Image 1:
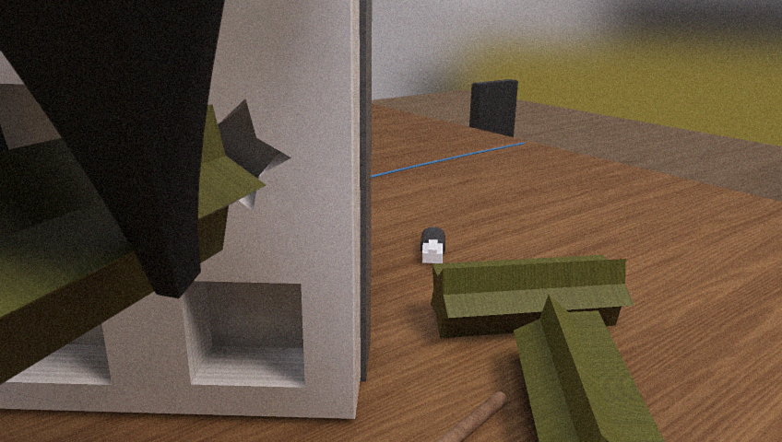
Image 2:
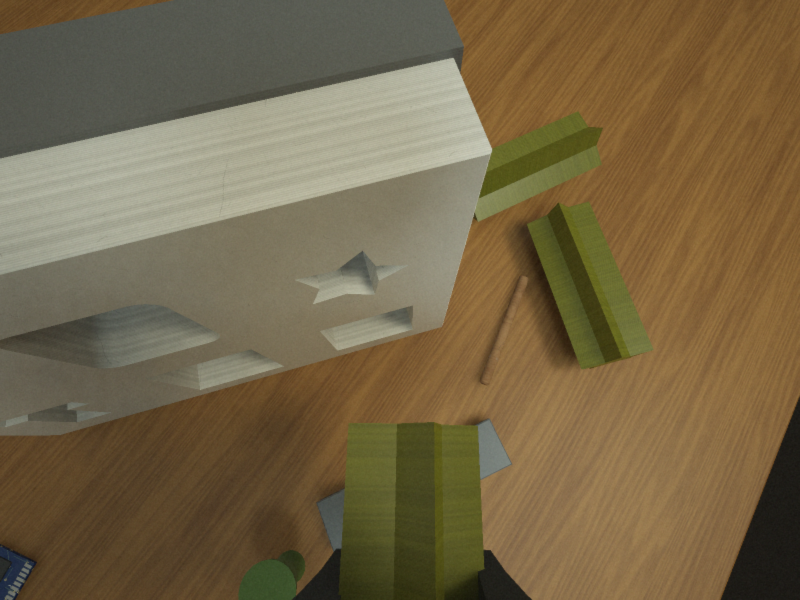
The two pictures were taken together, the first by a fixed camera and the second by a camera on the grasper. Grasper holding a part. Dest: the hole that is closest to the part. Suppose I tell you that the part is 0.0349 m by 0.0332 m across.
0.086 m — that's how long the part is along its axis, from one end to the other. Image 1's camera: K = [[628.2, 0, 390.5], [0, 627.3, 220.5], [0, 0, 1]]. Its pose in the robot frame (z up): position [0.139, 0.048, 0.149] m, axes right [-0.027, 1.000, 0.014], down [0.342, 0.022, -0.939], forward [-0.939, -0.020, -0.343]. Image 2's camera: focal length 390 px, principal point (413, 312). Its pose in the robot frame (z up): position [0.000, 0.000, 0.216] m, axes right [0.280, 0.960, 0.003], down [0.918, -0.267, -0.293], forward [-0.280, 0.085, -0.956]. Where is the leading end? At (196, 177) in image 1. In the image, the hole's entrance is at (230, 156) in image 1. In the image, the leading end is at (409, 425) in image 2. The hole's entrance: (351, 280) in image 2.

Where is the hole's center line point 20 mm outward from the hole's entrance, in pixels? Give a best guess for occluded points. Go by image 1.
(211, 174)

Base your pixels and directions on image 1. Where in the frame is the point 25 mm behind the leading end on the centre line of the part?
(122, 206)

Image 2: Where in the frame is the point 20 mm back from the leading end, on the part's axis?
(409, 507)

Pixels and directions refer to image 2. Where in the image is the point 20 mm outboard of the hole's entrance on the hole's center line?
(367, 338)

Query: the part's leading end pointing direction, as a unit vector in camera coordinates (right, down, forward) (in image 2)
[0.01, -0.95, 0.32]

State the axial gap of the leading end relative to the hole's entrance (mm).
48.3

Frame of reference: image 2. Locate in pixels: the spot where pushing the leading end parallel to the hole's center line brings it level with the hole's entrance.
(365, 266)

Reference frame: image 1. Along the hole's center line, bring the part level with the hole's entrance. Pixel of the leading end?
(246, 133)

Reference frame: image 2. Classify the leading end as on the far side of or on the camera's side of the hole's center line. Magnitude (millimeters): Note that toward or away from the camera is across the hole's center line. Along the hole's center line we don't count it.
7.4 mm to the camera's side

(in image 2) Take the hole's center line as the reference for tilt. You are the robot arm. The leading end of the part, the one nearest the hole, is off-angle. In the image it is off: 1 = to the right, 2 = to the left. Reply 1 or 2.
1

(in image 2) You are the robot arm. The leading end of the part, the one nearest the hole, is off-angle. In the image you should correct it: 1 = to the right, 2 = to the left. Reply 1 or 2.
2

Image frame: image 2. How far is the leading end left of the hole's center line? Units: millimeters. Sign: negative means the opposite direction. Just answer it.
-5.4

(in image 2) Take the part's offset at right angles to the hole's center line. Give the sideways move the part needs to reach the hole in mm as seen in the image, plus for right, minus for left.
-5.4 mm

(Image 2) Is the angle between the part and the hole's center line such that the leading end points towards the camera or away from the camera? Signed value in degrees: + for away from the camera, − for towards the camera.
1
